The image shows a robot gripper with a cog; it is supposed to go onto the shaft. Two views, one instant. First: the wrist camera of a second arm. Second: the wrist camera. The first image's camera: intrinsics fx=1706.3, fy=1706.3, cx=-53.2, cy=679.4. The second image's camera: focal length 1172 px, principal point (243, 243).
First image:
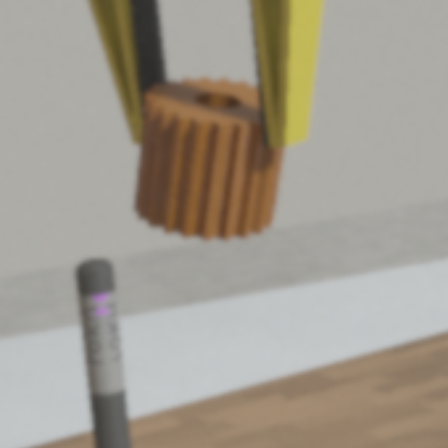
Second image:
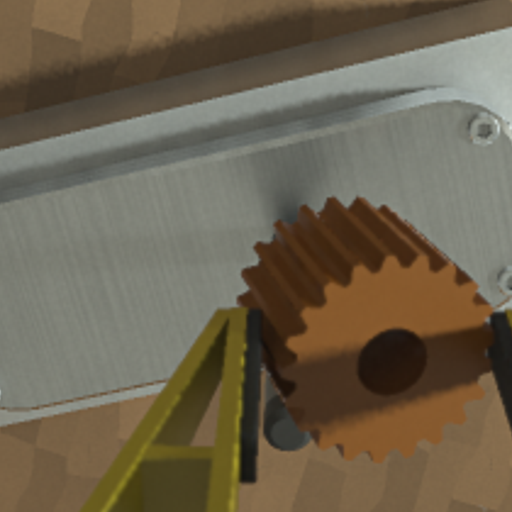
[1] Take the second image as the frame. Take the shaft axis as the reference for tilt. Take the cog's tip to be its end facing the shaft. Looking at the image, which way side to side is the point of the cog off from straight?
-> Left

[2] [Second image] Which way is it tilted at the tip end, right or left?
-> left

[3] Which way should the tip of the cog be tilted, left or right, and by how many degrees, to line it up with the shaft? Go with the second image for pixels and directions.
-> Right, 16 degrees

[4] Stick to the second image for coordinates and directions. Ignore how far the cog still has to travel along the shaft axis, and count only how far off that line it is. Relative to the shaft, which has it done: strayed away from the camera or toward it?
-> toward

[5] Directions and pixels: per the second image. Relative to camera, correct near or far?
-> Far

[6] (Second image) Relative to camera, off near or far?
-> Near

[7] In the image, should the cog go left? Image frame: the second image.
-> Yes
